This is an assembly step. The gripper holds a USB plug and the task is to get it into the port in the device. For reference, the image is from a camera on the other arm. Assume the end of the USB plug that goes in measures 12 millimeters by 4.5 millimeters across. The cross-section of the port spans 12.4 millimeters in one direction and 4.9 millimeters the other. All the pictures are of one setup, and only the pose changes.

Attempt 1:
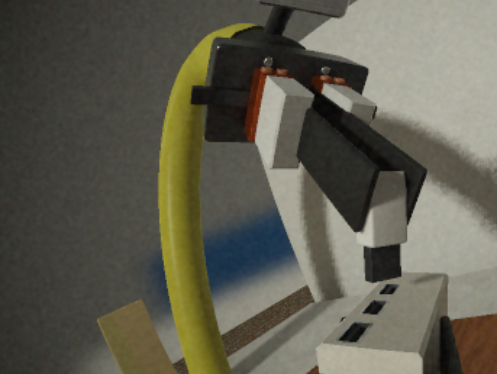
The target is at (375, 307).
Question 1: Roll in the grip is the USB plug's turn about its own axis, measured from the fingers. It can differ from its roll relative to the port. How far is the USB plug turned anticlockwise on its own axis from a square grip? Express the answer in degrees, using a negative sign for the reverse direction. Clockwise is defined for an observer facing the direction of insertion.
0
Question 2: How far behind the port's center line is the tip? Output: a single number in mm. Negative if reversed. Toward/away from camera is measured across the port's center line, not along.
+8.9
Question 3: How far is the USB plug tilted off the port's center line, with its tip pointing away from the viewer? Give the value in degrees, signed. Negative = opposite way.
0
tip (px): (383, 278)
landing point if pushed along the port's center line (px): (384, 297)

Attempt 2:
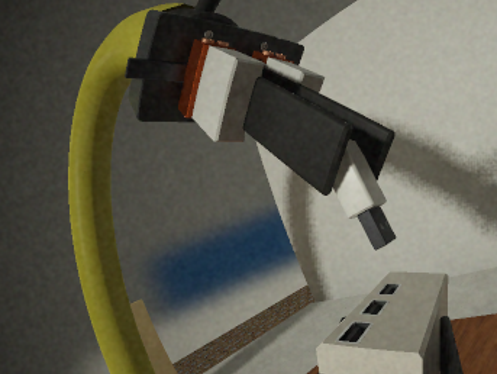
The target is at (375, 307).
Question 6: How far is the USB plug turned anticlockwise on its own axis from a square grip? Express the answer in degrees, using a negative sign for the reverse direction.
+20
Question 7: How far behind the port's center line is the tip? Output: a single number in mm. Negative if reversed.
+5.1
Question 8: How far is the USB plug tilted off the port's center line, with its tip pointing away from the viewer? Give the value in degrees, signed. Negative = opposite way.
-8
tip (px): (386, 244)
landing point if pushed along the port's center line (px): (388, 301)

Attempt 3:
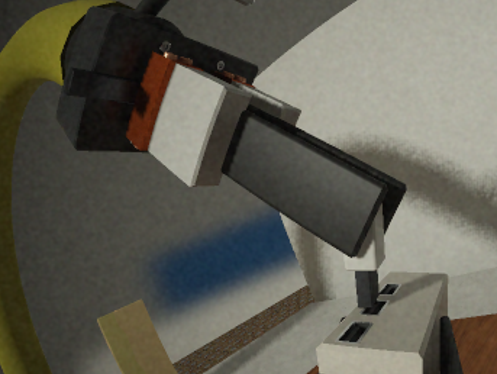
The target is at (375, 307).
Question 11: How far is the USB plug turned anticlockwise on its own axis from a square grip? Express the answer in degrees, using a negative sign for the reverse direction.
+9
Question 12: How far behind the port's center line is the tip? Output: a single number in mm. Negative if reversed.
+1.9
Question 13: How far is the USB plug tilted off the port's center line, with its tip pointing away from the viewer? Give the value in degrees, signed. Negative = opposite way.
+1
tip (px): (369, 301)
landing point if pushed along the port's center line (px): (369, 305)

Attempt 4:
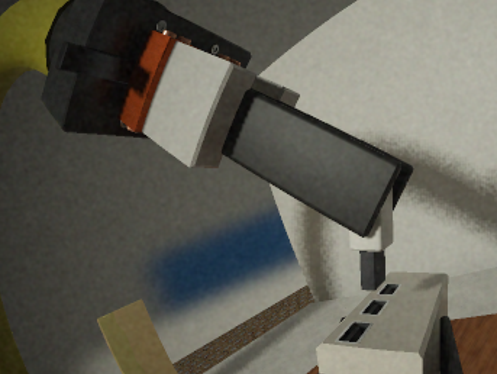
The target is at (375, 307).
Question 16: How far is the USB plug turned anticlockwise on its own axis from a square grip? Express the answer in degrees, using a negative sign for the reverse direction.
0
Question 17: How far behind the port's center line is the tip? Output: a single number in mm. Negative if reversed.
0.0
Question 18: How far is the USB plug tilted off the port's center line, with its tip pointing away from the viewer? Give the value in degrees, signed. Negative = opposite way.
0
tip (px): (374, 284)
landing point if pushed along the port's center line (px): (375, 307)

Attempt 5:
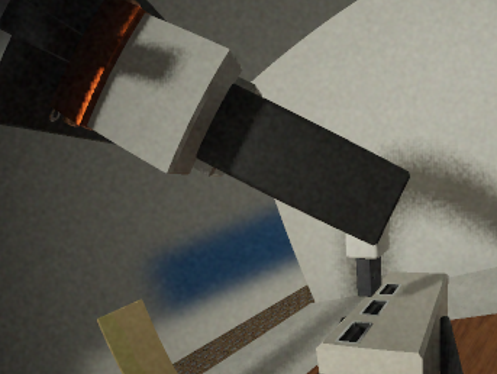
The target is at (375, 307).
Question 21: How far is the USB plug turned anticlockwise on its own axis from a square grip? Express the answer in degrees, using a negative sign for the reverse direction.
-23
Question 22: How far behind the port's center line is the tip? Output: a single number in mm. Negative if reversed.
+1.3
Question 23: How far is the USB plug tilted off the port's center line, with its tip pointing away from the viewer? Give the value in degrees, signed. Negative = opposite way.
0
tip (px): (370, 290)
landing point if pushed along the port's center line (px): (371, 305)

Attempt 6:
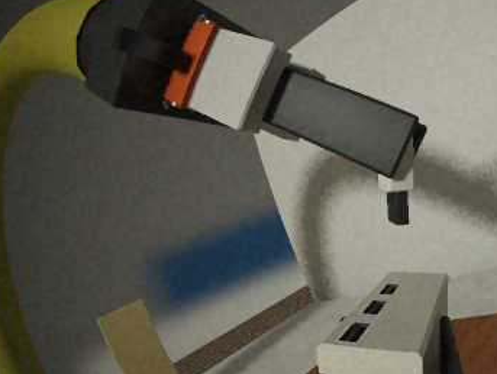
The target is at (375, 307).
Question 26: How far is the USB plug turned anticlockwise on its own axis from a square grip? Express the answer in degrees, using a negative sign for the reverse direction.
+30
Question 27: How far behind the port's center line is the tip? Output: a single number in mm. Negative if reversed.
+23.7
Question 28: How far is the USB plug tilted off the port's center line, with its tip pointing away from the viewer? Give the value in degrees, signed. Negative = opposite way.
+3
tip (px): (398, 222)
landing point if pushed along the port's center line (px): (399, 284)

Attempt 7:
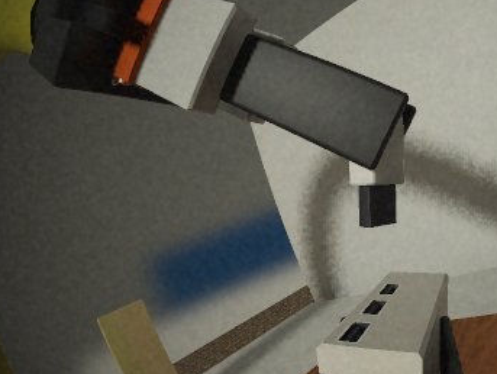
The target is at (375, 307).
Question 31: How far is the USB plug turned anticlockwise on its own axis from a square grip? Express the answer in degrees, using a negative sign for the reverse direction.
-30
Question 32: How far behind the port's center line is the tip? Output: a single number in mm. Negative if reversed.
-0.4
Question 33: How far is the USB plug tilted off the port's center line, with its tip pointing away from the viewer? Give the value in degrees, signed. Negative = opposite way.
0
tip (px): (378, 225)
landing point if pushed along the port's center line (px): (381, 307)

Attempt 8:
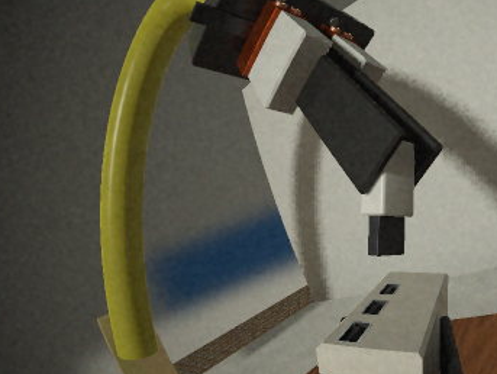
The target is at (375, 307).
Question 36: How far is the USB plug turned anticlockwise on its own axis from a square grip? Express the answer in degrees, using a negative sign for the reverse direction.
-1
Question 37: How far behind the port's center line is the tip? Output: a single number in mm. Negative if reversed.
+2.1
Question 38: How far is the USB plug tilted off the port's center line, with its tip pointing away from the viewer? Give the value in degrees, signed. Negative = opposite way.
-7
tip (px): (386, 255)
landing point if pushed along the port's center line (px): (388, 304)
